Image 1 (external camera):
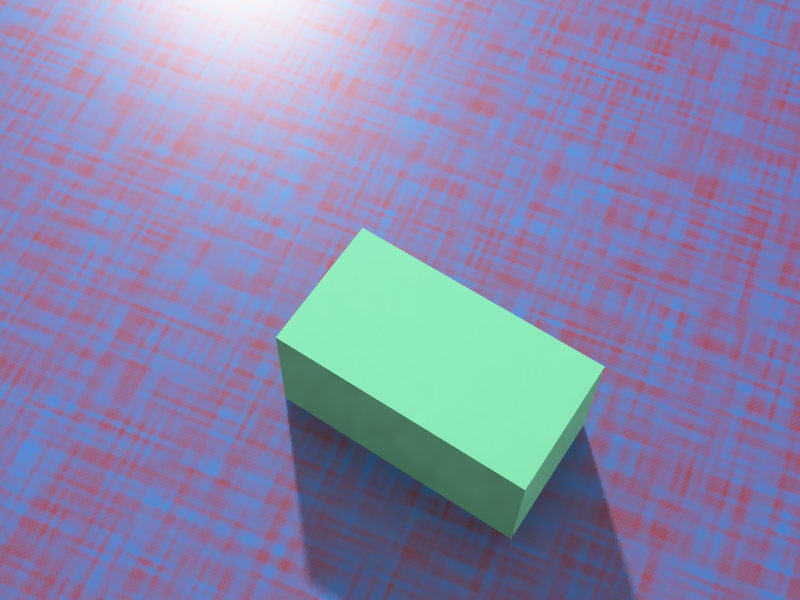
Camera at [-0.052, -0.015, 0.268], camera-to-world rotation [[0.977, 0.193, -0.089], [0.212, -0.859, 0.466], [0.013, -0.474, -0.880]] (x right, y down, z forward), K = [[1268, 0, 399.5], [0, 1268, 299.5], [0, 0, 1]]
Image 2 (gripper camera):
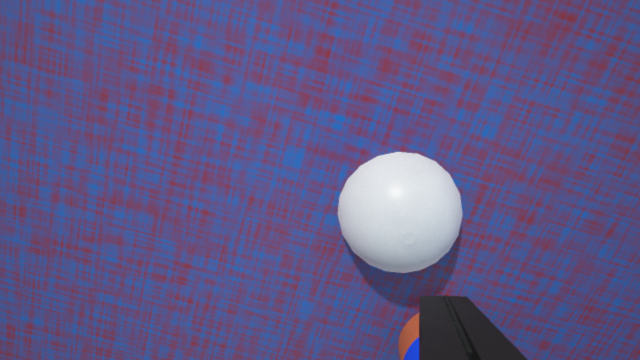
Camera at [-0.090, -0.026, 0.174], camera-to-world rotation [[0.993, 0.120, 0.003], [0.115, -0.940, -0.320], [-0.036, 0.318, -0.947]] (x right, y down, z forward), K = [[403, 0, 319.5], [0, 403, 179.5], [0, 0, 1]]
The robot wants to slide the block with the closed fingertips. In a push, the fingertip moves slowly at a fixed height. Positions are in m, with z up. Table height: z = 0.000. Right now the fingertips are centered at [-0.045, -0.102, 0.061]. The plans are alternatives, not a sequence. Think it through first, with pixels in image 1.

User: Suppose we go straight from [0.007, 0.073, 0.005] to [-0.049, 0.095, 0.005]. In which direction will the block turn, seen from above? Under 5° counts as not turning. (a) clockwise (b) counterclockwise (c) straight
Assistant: Center of mass: [436, 383]
Path: [743, 586] to [501, 440]
Looking along the push, its line passes 0.001 m right of the center of mass.
That leaves almost no lever to turn it.
Answer: c

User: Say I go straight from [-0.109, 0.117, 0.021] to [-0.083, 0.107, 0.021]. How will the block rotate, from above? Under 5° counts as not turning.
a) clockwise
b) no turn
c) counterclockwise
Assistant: Center of mass: [436, 383]
Path: [262, 267] to [364, 328]
The line of the push goes through the center of mass.
That leaves almost no lever to turn it.
Answer: b

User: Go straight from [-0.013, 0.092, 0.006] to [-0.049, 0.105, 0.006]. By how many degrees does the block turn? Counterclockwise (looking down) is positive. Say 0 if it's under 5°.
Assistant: Center of mass: [436, 383]
Path: [661, 483] to [510, 394]
Looking along the push, its line passes 0.011 m right of the center of mass.
Pushing on the right turns it counterclockwise.
Answer: 21

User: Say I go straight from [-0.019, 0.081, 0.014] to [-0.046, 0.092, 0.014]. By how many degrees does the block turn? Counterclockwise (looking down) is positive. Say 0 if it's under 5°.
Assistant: Center of mass: [436, 383]
Path: [633, 510] to [514, 438]
Looking along the push, its line passes 0.001 m left of the center of mass.
That leaves almost no lever to turn it.
Answer: 0
